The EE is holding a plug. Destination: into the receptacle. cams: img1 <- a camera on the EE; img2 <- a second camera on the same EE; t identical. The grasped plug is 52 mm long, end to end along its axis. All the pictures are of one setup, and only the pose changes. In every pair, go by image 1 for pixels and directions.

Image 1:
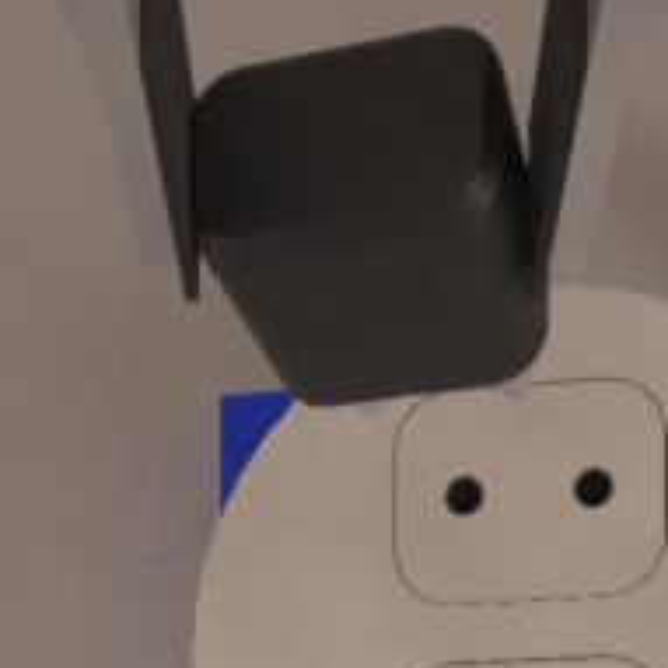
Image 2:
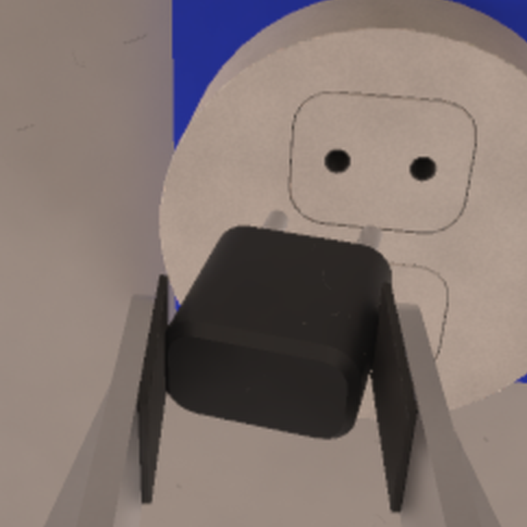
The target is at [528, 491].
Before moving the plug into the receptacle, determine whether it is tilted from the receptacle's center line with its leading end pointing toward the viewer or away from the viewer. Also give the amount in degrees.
2 degrees away
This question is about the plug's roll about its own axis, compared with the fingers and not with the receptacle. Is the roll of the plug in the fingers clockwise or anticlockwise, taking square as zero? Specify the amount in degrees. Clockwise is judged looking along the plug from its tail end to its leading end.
1 degree anticlockwise
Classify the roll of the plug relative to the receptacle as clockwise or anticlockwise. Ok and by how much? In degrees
0 degrees
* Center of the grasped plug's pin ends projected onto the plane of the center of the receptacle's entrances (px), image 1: [461, 500]
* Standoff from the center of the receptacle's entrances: 29.8 mm

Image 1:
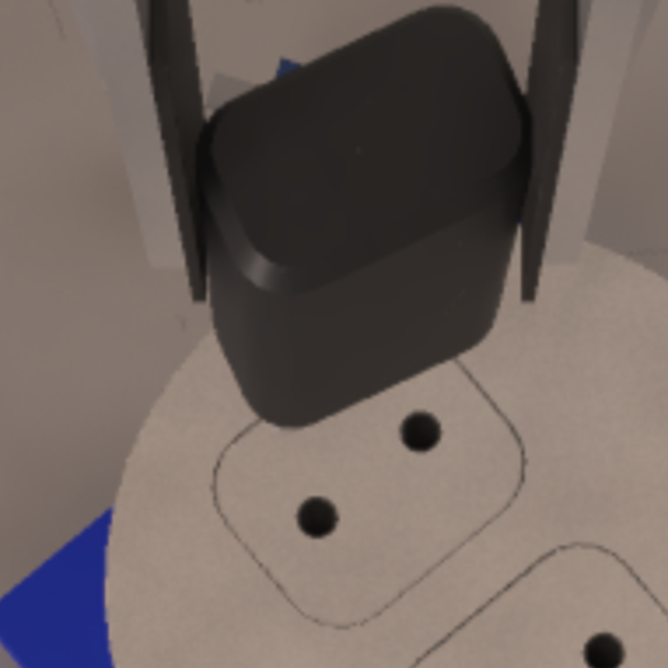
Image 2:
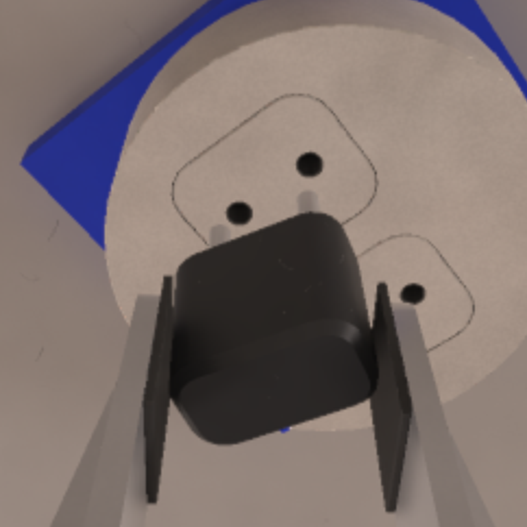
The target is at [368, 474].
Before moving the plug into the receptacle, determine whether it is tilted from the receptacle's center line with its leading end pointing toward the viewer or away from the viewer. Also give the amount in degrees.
5 degrees away
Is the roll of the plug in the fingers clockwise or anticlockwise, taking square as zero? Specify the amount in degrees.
25 degrees anticlockwise
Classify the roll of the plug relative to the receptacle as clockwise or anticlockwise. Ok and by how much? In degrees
14 degrees clockwise
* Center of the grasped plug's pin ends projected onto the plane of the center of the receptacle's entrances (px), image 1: [351, 456]
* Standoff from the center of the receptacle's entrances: 17.4 mm

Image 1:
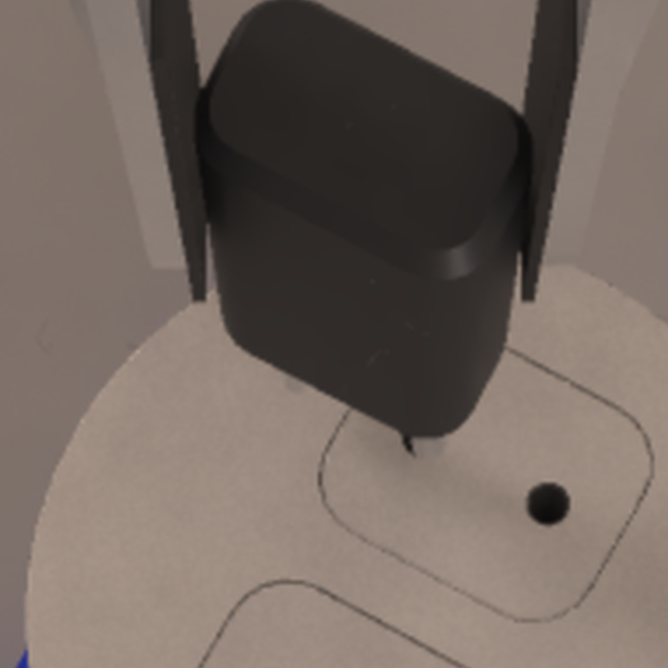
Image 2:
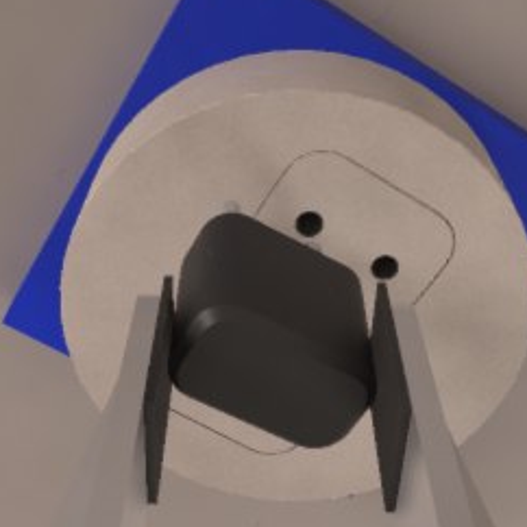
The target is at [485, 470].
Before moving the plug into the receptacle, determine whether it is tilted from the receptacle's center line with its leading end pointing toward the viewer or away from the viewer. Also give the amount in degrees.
3 degrees away
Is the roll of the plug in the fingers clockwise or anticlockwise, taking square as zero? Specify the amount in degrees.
28 degrees clockwise
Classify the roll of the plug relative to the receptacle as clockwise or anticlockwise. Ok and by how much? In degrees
2 degrees anticlockwise
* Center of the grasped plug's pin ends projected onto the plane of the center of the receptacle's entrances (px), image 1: [364, 432]
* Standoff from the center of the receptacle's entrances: 4.5 mm

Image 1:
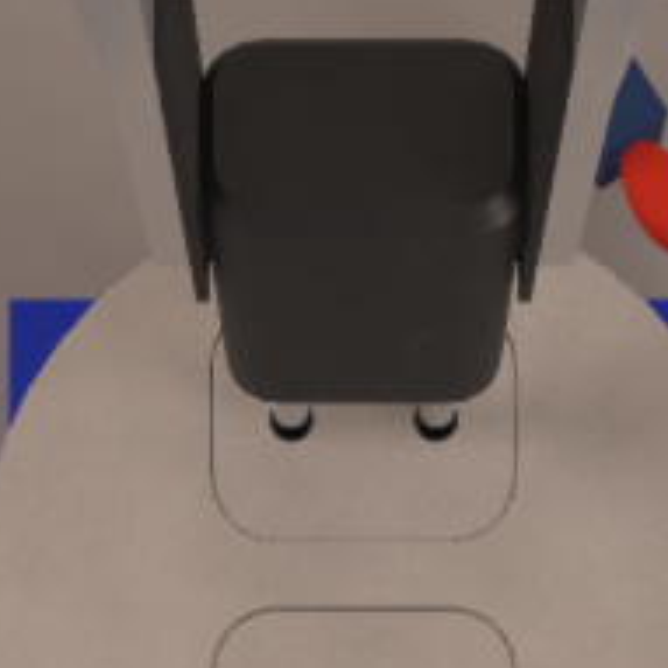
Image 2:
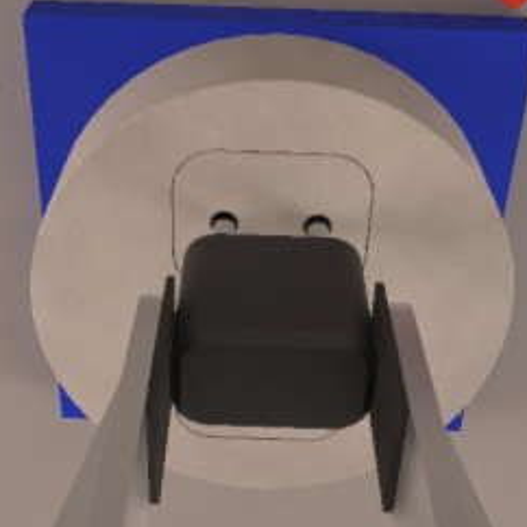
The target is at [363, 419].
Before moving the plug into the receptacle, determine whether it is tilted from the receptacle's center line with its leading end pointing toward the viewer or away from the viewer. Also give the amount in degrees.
0 degrees
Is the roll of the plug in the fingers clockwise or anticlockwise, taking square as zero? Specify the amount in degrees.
0 degrees
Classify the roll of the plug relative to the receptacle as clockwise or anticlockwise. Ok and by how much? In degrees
0 degrees
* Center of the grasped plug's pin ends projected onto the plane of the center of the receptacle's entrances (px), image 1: [363, 419]
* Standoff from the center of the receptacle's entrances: 1.7 mm
